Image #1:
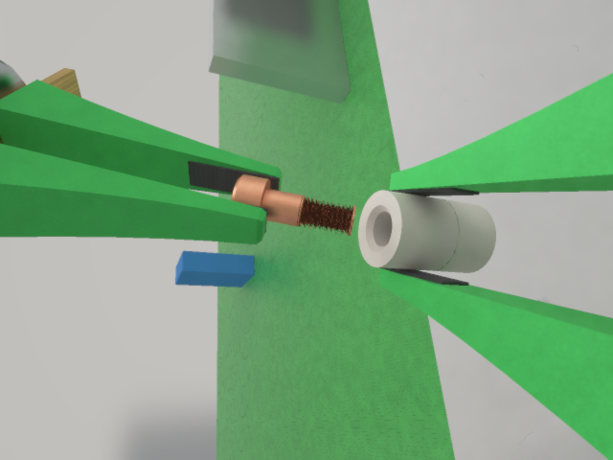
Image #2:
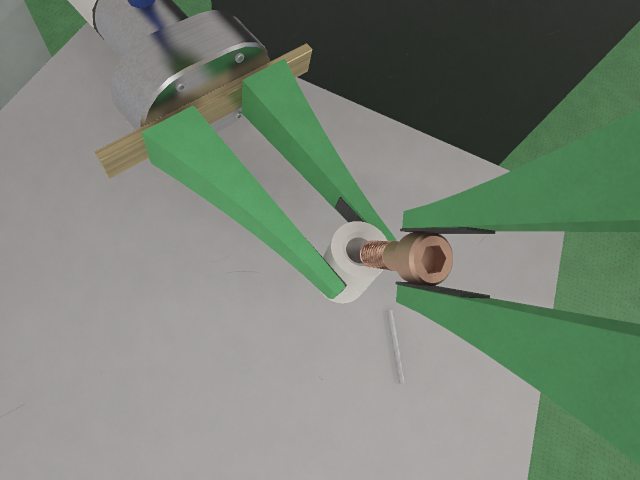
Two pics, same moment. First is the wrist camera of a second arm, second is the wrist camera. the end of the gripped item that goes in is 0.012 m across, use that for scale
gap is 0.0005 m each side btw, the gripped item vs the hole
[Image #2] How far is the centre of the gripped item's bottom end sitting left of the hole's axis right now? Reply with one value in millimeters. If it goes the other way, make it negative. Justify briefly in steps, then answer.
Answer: Tip at [371, 253], hole at [360, 248]
Gap along the axis ≈ 7.4 mm
Pushed straight in, it lands at [366, 260]
Its miss has a component of 5.3 px right
Scale that way ≈ 2.15 px/mm
Offset = 5.3 / 2.15 = 2.5 mm
Answer: -2.5
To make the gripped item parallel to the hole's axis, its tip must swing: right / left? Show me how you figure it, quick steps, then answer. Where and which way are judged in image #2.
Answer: Tip at [371, 253]
30 mm back along its center line: [411, 257]
If it were straight, that would be at [393, 223]
The difference has a component of 18.2 px right
At about 2.58 px/mm, that's 18.2 / 2.58 = 7.1 mm
Its rear end leans asin(7.1 / 30) = 14° that way, so its tip points left
Answer: right
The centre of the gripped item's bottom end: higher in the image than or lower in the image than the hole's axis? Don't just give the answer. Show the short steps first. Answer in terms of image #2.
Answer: Tip at [371, 253], hole at [360, 248]
Gap along the axis ≈ 7.4 mm
Pushed straight in, it lands at [366, 260]
Its miss has a component of 11.0 px down in the image
Scale that way ≈ 2.05 px/mm
Offset = 11.0 / 2.05 = 5.4 mm
Answer: lower
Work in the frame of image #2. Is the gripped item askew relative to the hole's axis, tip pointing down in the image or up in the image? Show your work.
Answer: Tip at [371, 253]
30 mm back along its center line: [411, 257]
If it were straight, that would be at [393, 223]
The difference has a component of 28.8 px down in the image
At about 2.47 px/mm, that's 28.8 / 2.47 = 11.7 mm
Its rear end leans asin(11.7 / 30) = 23° that way, so its tip points up in the image
Answer: up
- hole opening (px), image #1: [378, 228]
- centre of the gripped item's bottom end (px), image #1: [353, 221]
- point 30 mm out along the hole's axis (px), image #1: [300, 220]
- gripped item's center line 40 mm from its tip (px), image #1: [245, 200]
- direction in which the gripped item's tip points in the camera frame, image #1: [0.98, 0.19, -0.06]
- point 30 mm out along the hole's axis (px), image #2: [380, 219]
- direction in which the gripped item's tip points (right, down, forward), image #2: [-0.39, -0.01, 0.92]
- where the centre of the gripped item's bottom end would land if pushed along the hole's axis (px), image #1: [370, 223]
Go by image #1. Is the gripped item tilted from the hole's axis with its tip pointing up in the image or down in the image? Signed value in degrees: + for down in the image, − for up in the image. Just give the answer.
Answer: 5
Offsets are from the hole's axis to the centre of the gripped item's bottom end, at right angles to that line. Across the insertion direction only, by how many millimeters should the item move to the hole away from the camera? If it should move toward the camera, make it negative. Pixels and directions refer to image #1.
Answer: -5.7 mm
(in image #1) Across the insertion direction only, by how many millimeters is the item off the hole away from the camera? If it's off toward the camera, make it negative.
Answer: +5.7 mm
